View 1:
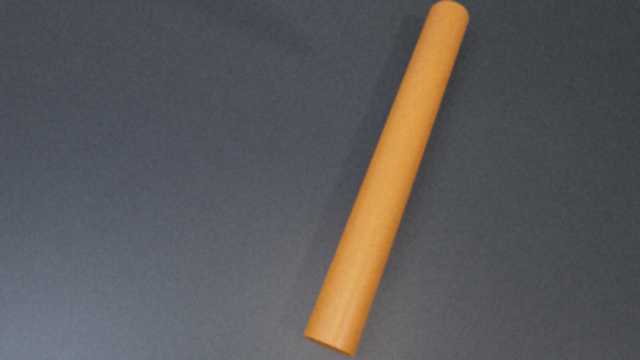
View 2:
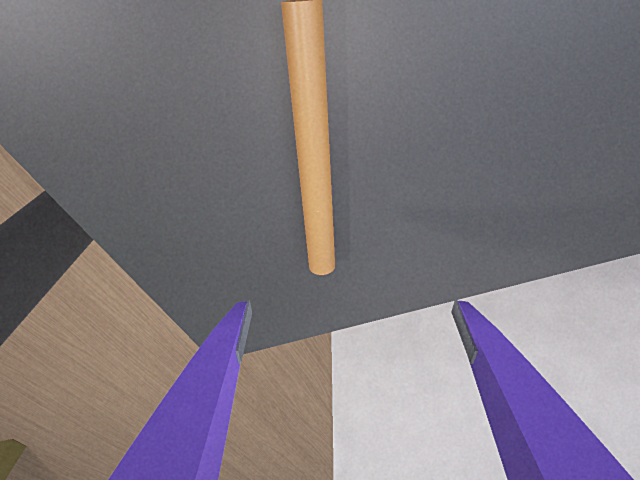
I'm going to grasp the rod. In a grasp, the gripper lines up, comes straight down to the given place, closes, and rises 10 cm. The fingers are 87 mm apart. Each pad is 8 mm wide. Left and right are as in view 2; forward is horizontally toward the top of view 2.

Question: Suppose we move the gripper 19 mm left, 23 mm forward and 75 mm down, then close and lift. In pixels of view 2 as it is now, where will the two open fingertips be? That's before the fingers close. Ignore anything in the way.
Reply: (234, 179) and (389, 177)

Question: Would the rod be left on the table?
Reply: Yes.
